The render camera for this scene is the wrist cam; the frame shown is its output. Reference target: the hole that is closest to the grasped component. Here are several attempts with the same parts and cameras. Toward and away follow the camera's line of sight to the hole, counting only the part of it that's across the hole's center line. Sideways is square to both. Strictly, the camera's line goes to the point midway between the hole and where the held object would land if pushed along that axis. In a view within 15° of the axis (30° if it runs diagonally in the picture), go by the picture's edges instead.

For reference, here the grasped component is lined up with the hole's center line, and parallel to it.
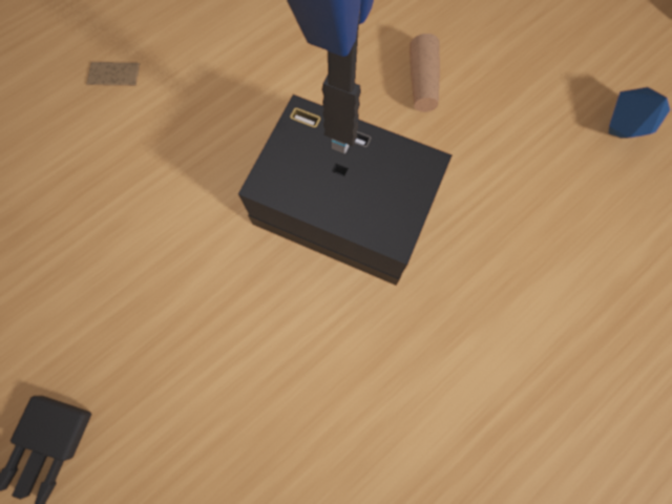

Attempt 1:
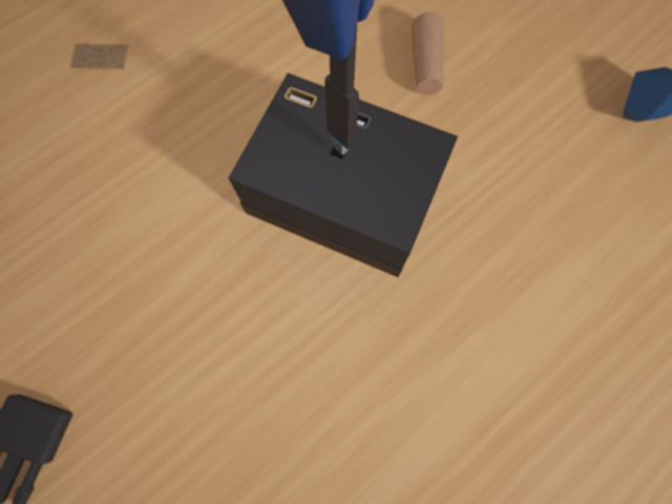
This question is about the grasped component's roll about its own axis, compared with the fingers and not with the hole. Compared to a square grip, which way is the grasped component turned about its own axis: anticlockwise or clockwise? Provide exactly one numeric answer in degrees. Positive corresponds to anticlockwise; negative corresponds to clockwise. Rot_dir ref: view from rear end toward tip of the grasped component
-24
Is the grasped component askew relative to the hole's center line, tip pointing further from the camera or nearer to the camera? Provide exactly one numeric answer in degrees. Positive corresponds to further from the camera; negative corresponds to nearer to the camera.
0
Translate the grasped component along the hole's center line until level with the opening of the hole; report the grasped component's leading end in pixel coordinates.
(340, 154)

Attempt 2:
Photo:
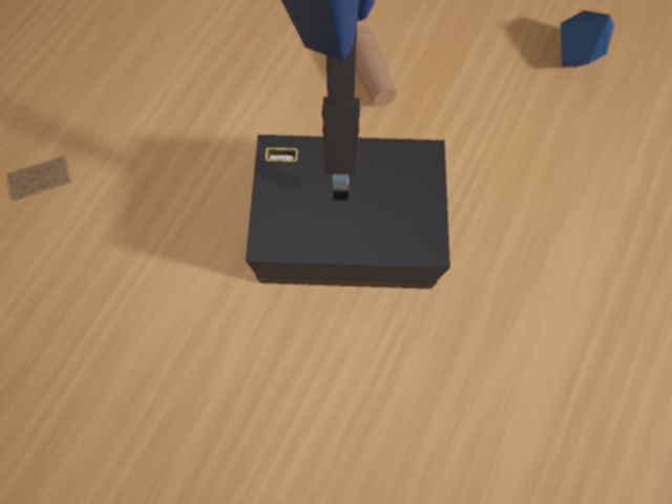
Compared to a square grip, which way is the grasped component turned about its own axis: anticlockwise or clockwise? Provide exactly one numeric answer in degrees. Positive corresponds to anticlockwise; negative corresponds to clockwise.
21
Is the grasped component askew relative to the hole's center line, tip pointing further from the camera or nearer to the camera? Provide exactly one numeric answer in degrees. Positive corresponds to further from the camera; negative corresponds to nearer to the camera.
-16
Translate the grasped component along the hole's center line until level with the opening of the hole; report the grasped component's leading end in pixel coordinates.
(340, 196)

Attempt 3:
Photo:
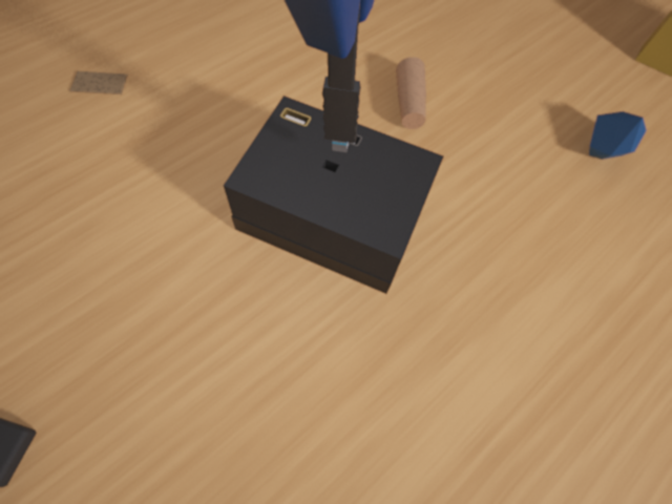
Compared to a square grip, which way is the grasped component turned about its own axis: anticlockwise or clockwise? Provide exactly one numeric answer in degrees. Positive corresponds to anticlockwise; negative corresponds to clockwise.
14
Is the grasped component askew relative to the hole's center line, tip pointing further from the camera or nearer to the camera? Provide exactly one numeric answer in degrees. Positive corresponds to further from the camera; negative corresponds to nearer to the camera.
9
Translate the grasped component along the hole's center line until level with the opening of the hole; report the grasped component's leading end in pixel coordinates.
(338, 168)

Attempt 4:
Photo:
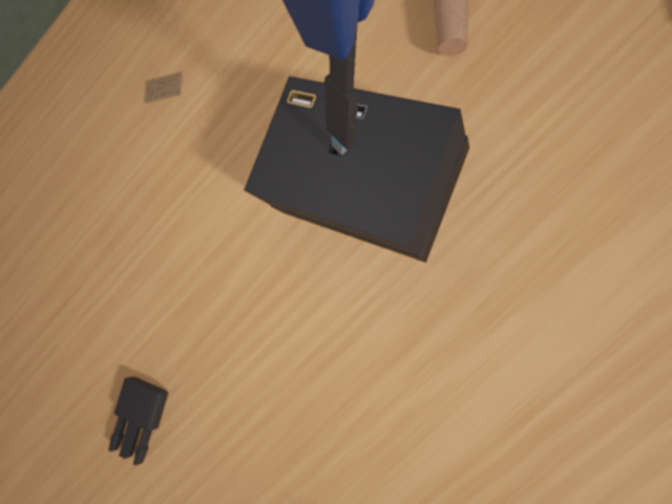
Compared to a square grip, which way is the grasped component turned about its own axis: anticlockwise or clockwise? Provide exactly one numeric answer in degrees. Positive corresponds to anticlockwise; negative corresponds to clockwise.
-24
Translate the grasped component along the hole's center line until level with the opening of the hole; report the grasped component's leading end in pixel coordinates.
(344, 152)

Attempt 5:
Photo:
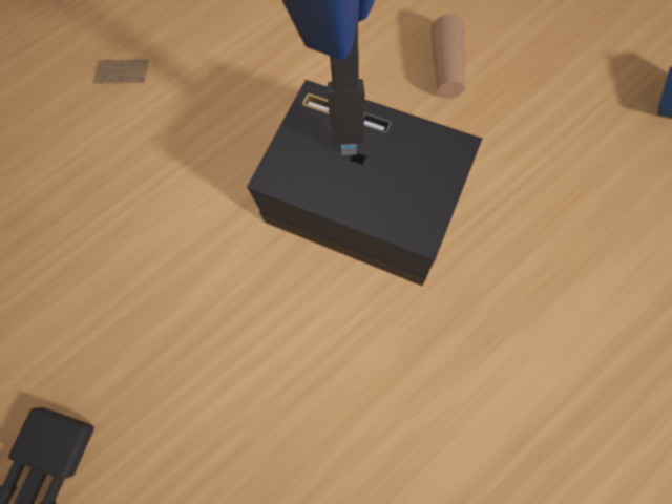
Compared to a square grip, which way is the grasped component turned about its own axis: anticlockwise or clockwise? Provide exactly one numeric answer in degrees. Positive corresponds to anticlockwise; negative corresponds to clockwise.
27
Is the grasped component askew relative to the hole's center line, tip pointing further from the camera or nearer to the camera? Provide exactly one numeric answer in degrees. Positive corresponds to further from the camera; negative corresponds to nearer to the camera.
0
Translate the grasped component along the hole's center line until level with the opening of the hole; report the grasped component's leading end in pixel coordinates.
(349, 153)
